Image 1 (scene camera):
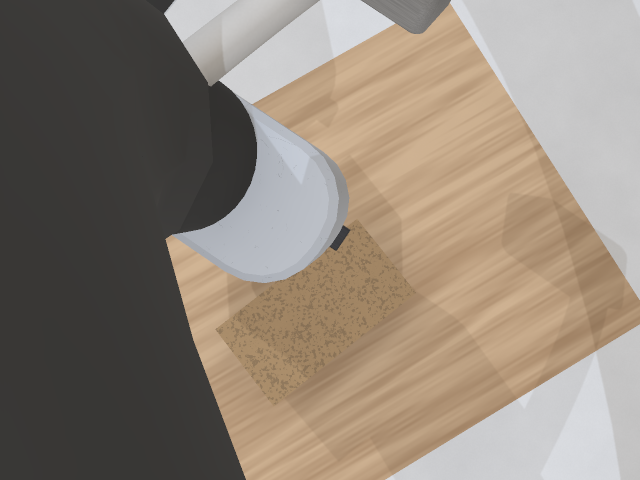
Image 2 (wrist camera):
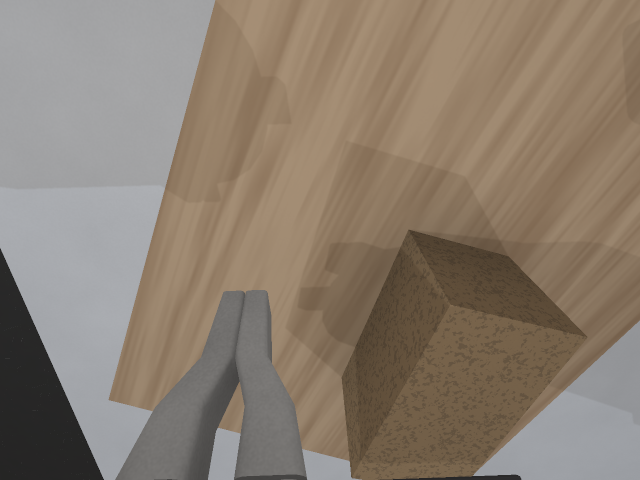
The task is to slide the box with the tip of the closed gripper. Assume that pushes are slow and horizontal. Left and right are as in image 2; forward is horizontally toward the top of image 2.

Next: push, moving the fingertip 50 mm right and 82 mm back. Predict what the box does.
It slides, and turns counterclockwise by about 20° (seen from above).

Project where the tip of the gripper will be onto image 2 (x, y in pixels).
(379, 453)
